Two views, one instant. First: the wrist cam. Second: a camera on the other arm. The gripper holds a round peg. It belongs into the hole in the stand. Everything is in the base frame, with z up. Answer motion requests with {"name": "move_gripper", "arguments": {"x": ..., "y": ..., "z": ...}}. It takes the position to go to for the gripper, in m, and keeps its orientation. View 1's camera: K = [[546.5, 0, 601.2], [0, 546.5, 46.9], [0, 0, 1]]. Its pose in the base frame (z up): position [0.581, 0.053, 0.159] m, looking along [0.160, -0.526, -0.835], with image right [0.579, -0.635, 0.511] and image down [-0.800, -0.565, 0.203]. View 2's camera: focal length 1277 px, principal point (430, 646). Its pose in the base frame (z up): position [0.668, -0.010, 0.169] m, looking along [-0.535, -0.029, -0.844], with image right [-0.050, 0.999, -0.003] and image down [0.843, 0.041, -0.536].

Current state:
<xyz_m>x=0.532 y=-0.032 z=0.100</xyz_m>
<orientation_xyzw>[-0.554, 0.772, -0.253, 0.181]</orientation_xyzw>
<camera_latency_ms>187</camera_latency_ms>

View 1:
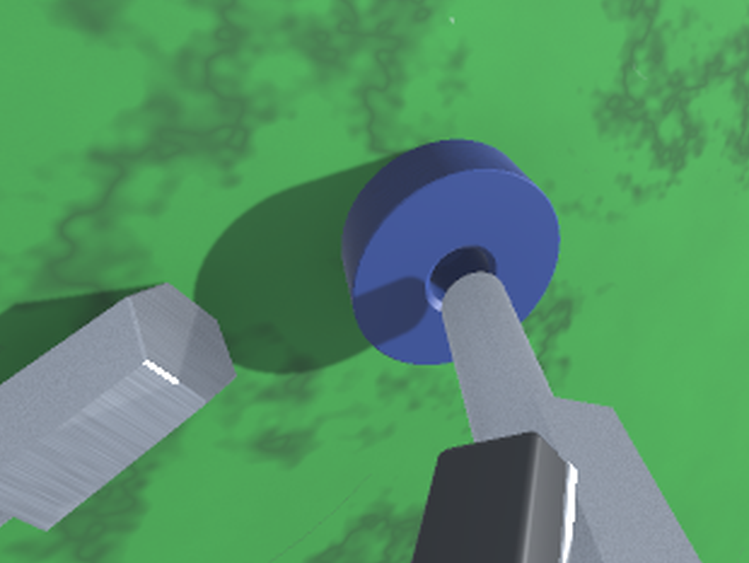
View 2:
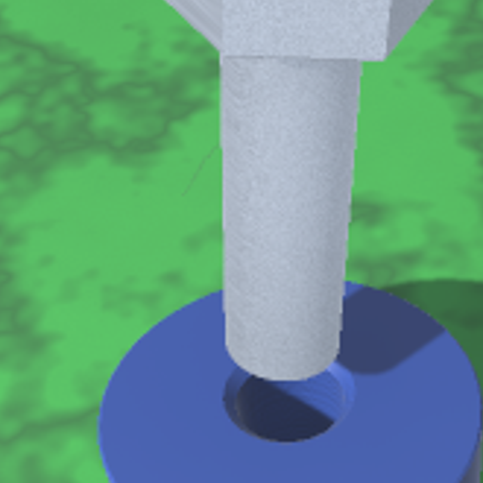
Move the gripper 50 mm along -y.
{"name": "move_gripper", "arguments": {"x": 0.532, "y": -0.082, "z": 0.100}}
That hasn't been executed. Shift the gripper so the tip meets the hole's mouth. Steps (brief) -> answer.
Now at x=0.532 y=-0.032 z=0.100
Move by x=0.000 y=0.000 z=-0.011
x: 0.532 + 0.000 = 0.532
y: -0.032 + 0.000 = -0.032
z: 0.100 - 0.011 = 0.089
Answer: {"name": "move_gripper", "arguments": {"x": 0.532, "y": -0.032, "z": 0.089}}
